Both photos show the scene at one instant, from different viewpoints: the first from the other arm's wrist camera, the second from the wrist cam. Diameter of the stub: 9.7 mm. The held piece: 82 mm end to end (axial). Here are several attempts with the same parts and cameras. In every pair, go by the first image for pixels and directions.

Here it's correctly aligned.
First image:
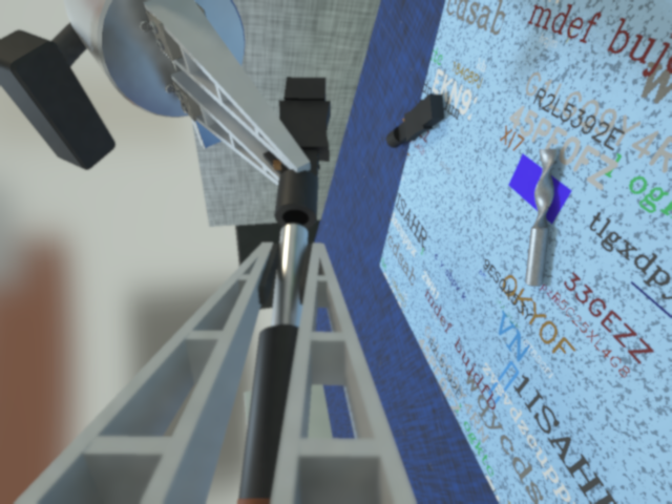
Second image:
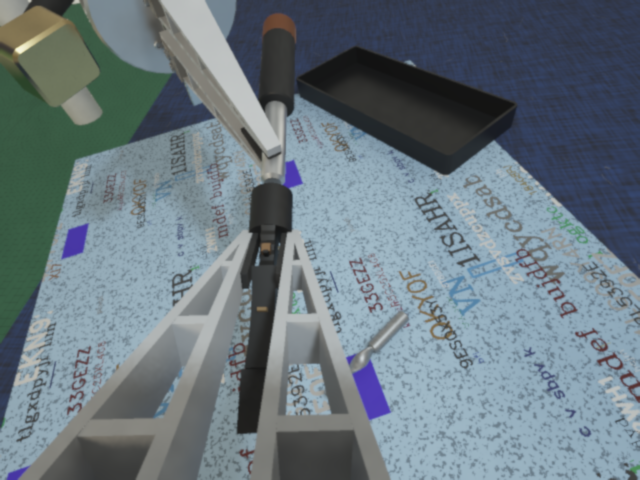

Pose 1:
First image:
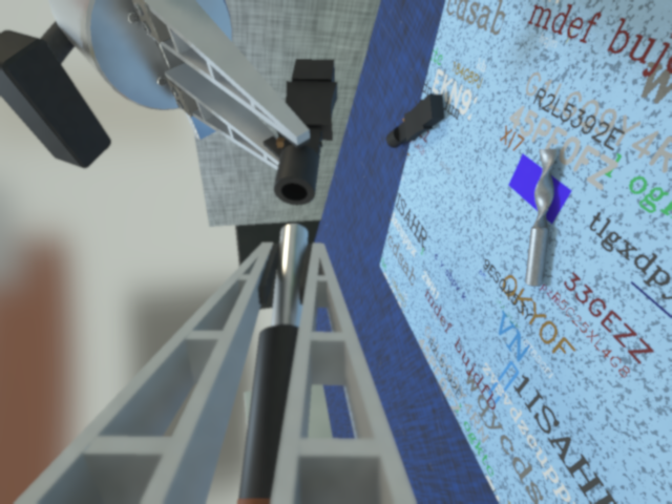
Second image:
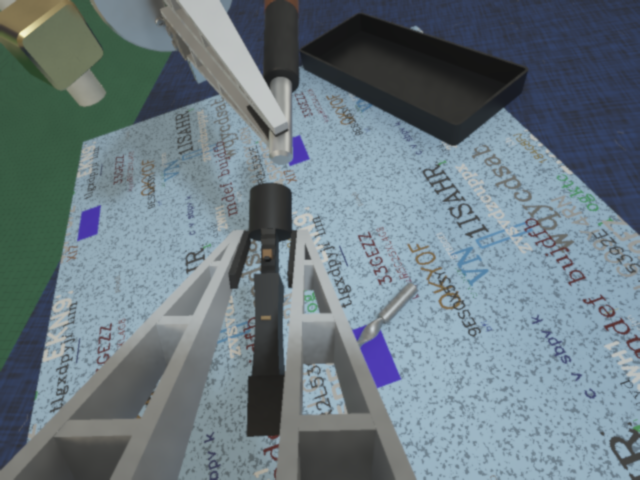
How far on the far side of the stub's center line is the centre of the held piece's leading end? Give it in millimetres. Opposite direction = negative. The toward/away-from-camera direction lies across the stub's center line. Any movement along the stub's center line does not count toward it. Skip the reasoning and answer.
-3.5
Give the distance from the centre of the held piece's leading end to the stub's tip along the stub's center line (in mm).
14.9 mm

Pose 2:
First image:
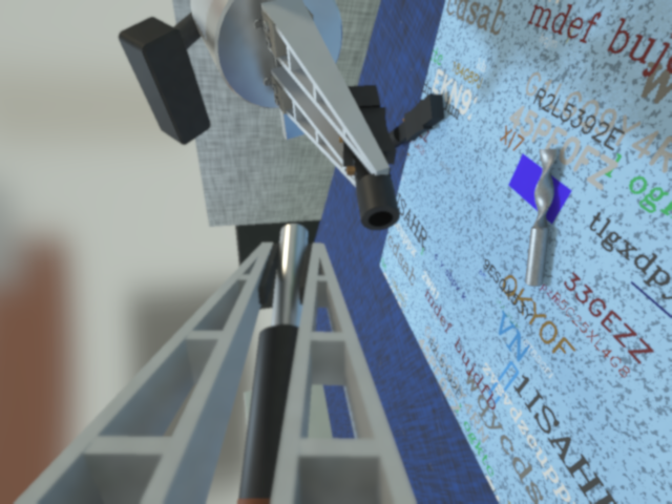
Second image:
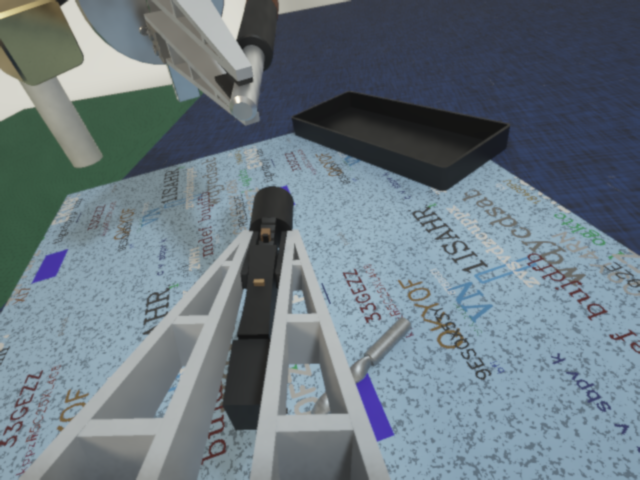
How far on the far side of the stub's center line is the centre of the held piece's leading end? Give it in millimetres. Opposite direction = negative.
8.9
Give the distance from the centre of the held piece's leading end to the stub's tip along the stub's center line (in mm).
12.0 mm

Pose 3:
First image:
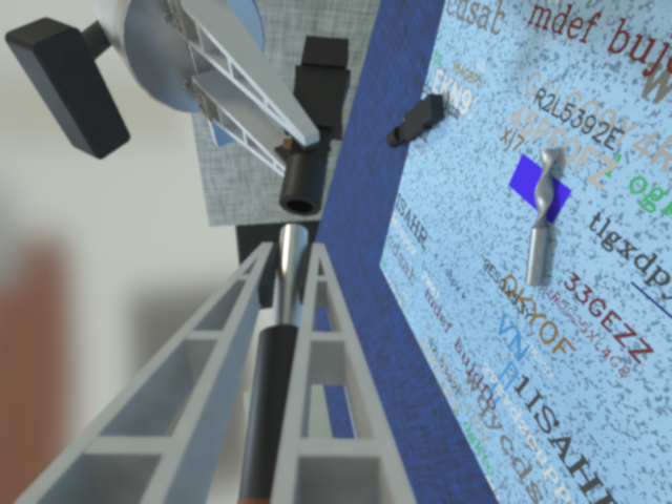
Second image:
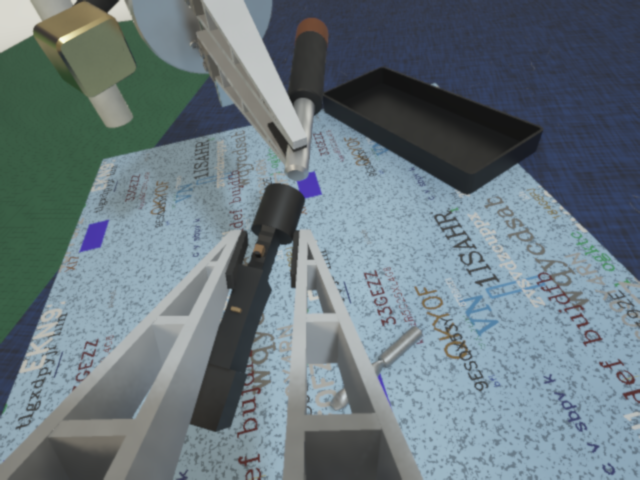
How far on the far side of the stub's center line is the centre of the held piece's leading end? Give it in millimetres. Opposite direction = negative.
-3.5
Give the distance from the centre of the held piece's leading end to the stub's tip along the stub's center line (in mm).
8.2 mm

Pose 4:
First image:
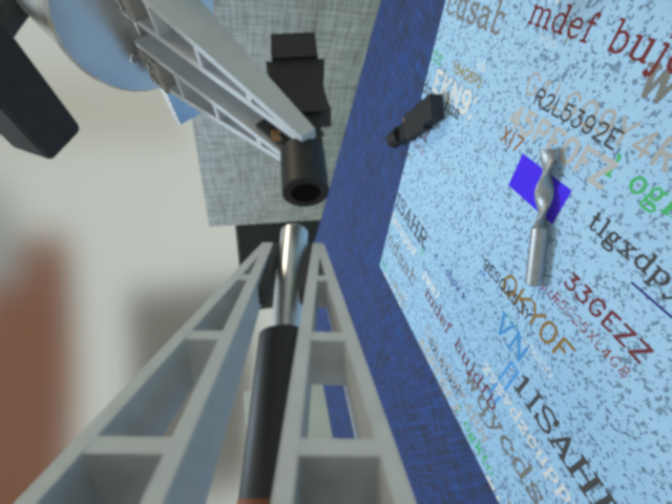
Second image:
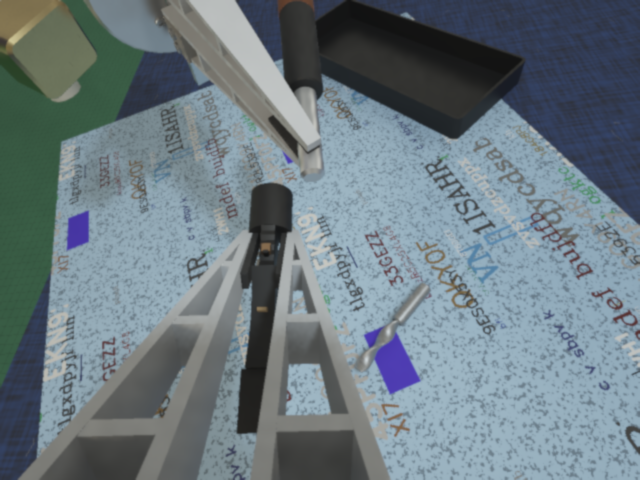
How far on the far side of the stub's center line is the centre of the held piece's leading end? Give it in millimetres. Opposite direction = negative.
-16.6
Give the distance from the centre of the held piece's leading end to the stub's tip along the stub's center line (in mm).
3.2 mm

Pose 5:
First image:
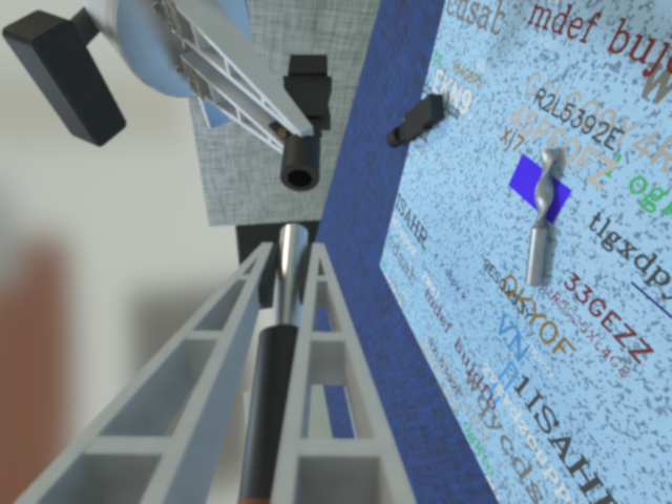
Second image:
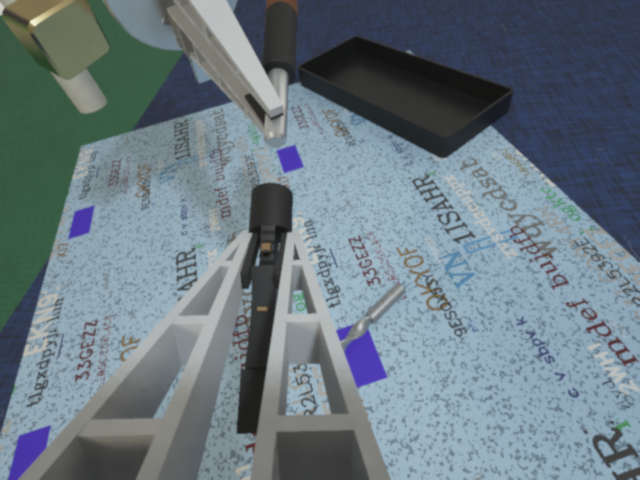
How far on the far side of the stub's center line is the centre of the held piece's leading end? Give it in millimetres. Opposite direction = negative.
-0.2
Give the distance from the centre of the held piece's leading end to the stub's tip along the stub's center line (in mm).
25.5 mm
